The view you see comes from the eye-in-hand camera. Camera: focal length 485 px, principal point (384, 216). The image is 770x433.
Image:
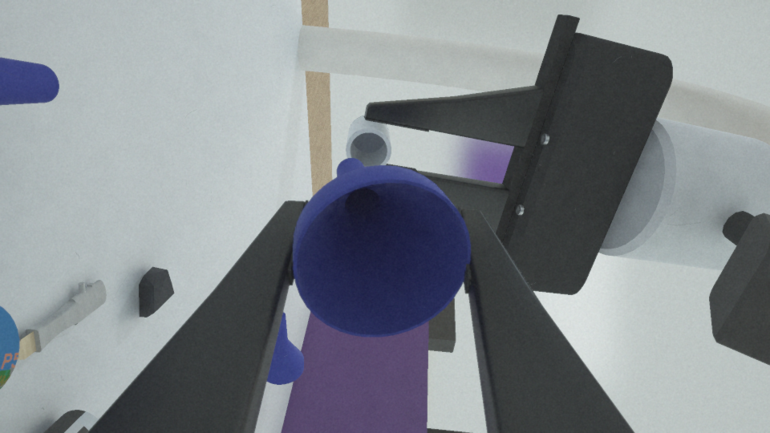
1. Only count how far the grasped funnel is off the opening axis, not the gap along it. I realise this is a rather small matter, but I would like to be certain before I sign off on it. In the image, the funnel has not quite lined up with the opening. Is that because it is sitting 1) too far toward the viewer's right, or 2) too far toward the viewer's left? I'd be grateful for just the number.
2
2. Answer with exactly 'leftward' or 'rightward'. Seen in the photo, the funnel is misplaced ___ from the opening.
leftward
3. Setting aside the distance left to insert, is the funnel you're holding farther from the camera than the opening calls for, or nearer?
Farther
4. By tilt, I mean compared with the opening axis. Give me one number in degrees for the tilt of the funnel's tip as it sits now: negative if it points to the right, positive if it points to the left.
+8.9°
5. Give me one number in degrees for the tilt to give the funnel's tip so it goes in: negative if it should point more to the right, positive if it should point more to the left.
-8.9°
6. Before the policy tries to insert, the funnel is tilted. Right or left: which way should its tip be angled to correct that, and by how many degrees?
Right, 8.9 degrees
